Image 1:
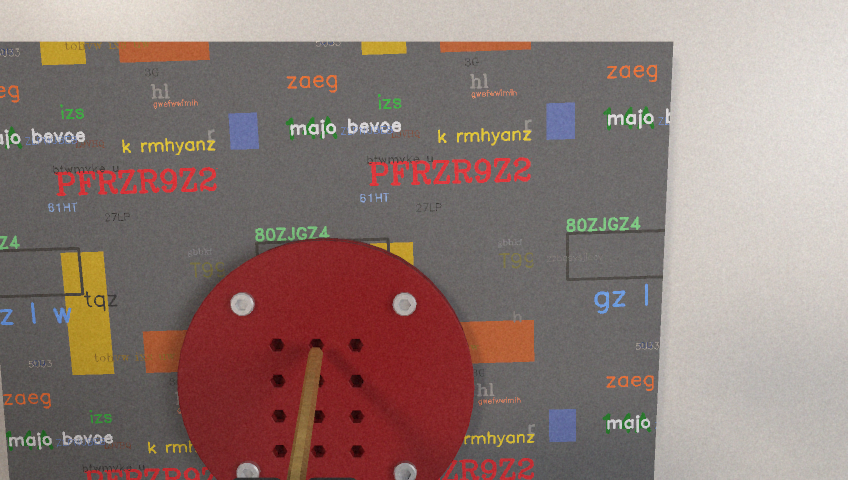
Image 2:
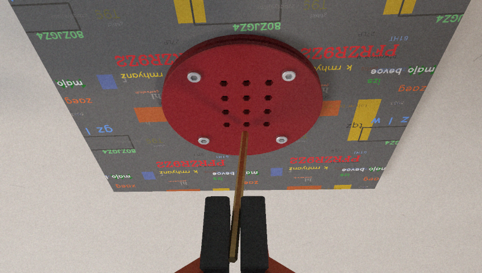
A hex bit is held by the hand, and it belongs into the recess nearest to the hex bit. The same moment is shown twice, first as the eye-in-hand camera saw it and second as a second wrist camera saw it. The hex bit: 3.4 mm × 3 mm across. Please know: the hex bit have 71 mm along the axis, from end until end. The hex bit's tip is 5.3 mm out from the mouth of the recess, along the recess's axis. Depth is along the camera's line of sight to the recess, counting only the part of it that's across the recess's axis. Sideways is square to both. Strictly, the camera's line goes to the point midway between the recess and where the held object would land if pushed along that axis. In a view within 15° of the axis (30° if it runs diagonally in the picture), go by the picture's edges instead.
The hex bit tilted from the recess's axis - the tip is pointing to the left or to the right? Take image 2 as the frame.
Right
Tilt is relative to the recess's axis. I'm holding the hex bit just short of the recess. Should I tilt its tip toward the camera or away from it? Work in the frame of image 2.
Toward the camera.
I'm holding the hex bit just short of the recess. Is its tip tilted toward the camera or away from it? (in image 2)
Away from the camera.
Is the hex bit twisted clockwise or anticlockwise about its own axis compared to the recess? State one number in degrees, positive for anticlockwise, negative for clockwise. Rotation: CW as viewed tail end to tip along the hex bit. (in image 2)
0
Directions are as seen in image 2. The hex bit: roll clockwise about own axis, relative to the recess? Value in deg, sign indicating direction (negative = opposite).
0
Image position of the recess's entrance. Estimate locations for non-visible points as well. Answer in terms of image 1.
(316, 345)
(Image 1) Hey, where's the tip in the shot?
(315, 352)
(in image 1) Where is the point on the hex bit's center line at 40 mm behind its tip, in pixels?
(297, 470)
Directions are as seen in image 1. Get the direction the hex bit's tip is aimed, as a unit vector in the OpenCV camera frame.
[-0.07, -0.39, 0.92]
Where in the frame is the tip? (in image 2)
(245, 133)
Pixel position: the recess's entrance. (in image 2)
(246, 124)
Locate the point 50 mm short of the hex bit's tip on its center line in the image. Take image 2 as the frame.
(237, 211)
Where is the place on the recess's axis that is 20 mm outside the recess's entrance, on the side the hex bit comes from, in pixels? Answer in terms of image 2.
(247, 158)
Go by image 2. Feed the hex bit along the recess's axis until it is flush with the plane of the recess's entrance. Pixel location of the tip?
(245, 124)
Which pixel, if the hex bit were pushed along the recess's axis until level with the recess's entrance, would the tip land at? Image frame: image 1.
(319, 346)
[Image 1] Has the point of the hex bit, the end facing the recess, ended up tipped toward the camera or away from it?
Toward the camera
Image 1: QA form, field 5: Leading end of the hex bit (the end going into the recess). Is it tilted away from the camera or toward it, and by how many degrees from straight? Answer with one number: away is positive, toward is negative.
-12°
